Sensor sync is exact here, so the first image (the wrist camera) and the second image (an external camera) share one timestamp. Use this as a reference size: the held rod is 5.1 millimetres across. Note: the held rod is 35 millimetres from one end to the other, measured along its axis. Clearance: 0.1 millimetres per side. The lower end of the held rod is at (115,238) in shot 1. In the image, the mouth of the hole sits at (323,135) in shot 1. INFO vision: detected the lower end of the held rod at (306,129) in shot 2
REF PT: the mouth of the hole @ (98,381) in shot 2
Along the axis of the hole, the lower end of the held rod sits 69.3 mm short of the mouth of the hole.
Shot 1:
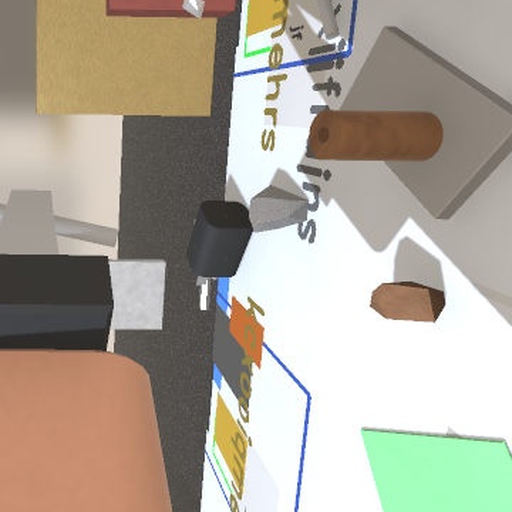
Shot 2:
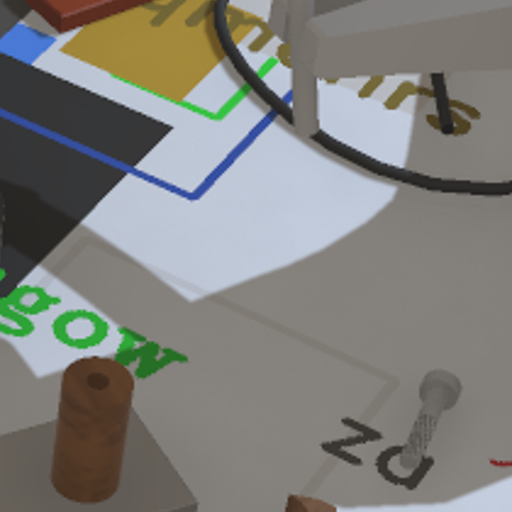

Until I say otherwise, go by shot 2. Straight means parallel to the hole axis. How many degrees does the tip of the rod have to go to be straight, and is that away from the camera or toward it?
4°, away from the camera
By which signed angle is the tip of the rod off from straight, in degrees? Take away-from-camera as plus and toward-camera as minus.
-4°
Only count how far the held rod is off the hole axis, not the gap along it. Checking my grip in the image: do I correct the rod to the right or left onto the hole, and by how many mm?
Left, 35.0 mm
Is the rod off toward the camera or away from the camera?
away from the camera
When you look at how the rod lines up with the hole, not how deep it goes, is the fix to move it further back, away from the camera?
No
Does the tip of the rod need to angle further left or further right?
Further left
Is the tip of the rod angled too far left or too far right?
Too far right
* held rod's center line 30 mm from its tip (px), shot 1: (8,214)
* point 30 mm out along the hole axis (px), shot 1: (230,133)
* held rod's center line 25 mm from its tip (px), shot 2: (301,23)
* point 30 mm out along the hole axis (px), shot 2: (111,280)
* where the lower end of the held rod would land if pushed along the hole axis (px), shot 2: (258,373)
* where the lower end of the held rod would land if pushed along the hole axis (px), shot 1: (366,241)
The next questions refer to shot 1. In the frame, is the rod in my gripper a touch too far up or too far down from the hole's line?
down
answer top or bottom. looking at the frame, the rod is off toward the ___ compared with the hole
bottom
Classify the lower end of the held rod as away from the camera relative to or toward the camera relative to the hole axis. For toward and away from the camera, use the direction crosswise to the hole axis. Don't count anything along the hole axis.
toward
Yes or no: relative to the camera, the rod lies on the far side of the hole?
No
